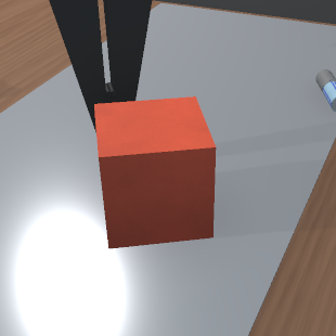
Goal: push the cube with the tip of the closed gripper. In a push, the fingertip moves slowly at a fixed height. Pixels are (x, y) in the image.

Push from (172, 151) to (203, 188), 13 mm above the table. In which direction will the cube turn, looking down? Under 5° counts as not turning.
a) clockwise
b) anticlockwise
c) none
a
